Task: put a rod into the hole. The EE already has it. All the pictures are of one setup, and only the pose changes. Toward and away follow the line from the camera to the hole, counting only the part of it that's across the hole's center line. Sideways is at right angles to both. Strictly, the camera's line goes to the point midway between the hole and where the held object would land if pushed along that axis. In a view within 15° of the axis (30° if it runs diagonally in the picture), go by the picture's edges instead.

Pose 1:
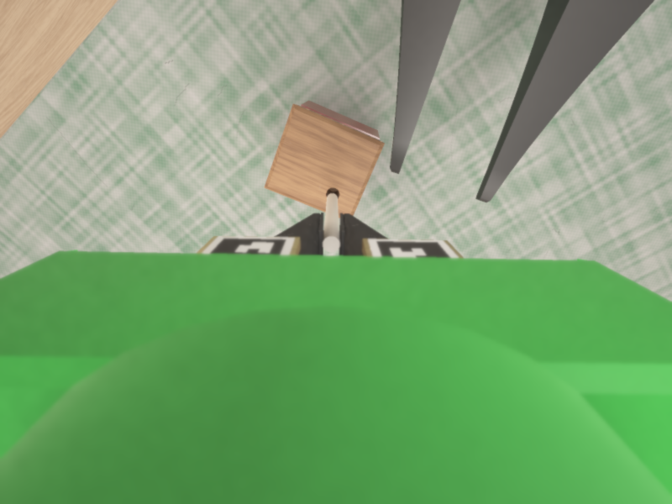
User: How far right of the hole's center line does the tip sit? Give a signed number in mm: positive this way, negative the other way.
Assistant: 0.0
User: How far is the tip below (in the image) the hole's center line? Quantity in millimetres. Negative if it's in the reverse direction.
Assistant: 0.1
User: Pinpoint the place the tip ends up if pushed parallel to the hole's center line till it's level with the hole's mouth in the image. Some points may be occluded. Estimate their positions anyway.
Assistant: [332, 194]
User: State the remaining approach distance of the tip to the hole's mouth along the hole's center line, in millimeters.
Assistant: Unclear from nearly end-on: about 4 to 23 mm. A look from the side would help.

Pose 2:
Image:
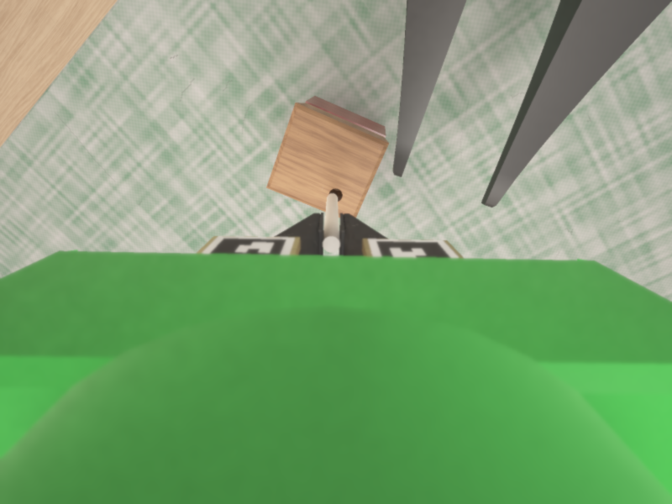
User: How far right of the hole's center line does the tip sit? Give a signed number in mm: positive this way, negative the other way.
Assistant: -1.2
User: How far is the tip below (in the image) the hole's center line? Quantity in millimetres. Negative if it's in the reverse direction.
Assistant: 0.1
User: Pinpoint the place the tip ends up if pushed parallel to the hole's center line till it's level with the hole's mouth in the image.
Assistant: [333, 195]
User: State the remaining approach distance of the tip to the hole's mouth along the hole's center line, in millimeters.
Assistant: Unclear from nearly end-on: about 1 to 20 mm. A look from the side would help.

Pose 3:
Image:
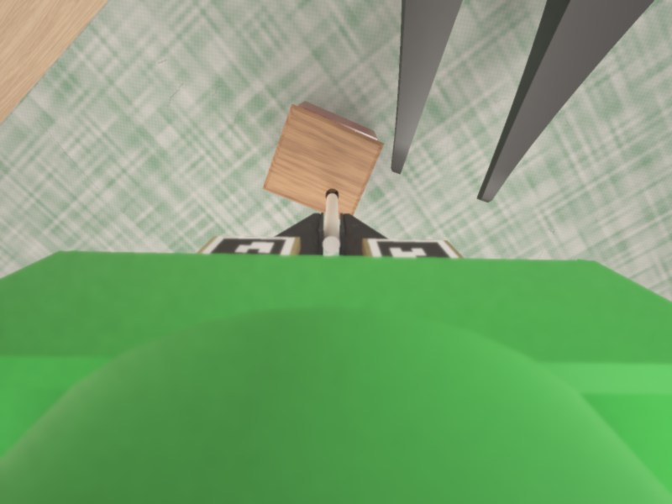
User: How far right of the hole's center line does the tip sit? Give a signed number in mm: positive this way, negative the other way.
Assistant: 0.0
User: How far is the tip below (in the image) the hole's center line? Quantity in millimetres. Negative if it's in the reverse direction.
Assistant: 0.0
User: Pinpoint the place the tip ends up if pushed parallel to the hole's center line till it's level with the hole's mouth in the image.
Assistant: [332, 195]
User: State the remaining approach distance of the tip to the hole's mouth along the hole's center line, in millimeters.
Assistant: Unclear from nearly end-on: about 2 to 22 mm. A look from the side would help.

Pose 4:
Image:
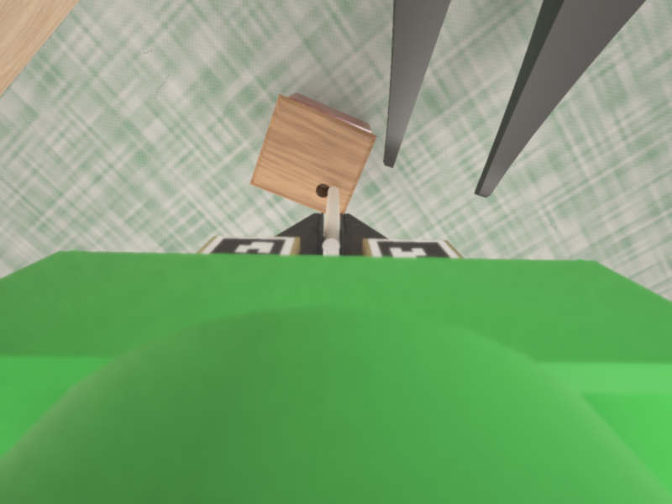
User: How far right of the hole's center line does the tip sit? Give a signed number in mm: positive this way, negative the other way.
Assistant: 4.8
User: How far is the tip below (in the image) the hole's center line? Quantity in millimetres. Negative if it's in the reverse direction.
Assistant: 0.3
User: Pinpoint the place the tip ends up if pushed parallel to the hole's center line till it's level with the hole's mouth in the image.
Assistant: [333, 191]
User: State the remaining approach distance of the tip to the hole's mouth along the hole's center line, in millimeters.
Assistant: Unclear from nearly end-on: about 0 to 14 mm. A look from the side would help.

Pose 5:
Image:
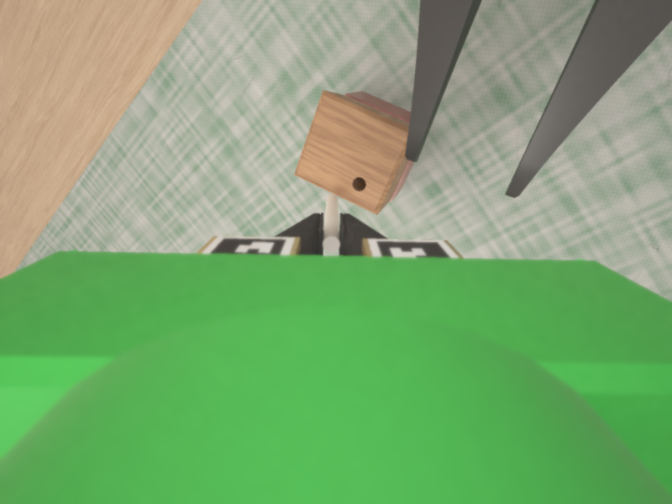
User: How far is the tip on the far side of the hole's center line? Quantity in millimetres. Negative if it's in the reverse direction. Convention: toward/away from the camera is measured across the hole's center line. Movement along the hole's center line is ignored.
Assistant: 12.0
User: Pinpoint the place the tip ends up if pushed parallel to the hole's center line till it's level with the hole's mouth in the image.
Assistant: [337, 195]
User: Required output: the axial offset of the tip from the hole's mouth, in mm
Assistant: 8.5

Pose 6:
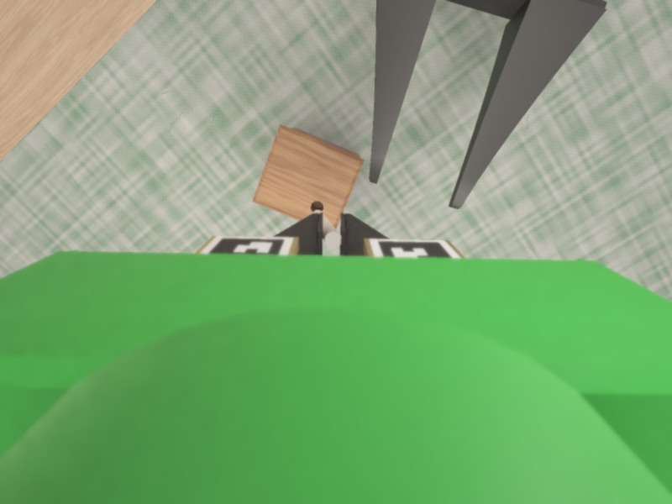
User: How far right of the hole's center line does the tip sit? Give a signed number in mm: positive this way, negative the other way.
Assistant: 1.1
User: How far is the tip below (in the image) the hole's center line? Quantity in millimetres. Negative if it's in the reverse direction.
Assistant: 1.2
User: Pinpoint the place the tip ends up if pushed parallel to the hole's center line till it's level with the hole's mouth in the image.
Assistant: [319, 209]
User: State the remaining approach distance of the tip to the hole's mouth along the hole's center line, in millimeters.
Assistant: Unclear from nearly end-on: about 14 to 34 mm. A look from the side would help.

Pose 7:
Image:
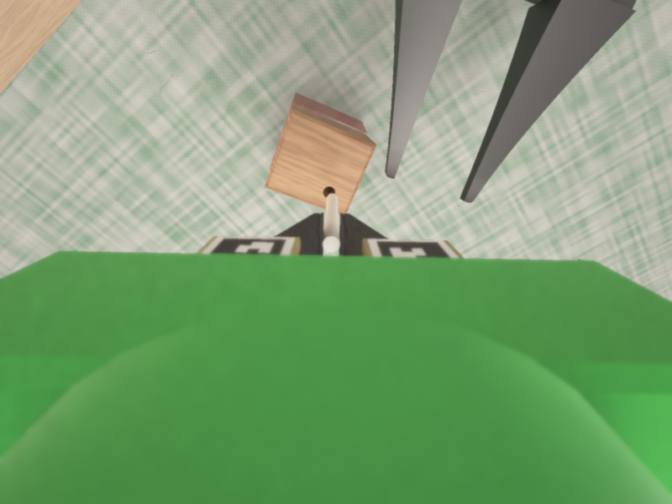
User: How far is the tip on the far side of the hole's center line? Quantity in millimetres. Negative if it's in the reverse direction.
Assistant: -4.2
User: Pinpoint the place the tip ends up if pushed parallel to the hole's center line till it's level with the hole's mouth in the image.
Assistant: [328, 184]
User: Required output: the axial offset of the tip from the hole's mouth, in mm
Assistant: 24.9

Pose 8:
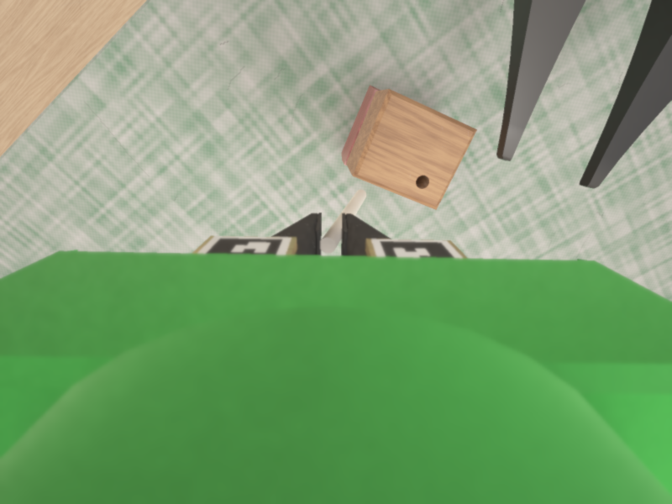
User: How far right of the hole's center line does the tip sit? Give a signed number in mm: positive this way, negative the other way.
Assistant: -30.7
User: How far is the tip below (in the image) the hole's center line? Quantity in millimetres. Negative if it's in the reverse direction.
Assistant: 3.6
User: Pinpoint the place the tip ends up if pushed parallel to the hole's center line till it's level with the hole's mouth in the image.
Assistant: [358, 190]
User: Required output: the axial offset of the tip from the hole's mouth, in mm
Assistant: 9.7
